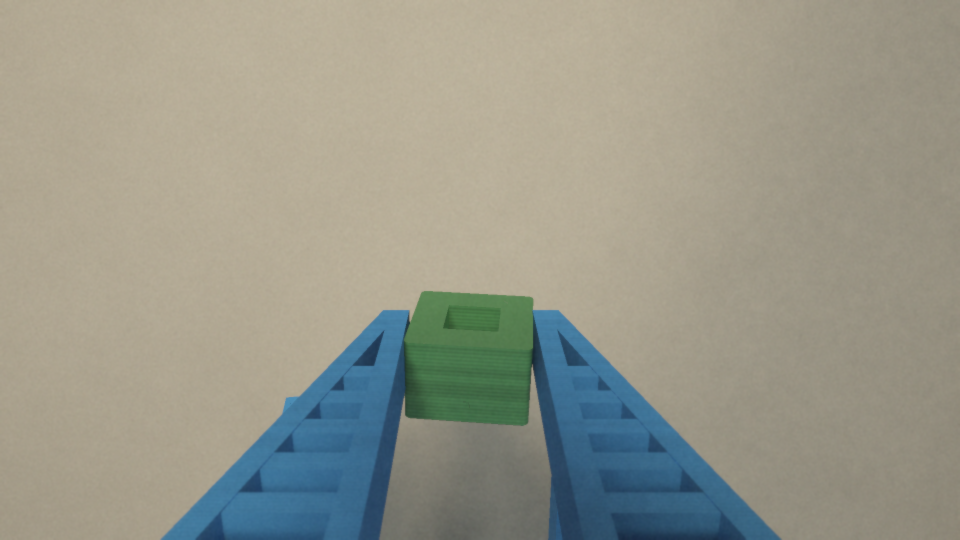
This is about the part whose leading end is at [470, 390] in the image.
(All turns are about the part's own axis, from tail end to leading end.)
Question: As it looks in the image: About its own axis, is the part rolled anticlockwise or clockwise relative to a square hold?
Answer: clockwise
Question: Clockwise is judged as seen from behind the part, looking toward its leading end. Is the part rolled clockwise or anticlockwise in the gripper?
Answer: clockwise
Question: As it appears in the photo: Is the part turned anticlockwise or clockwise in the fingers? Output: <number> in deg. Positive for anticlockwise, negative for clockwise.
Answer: -5
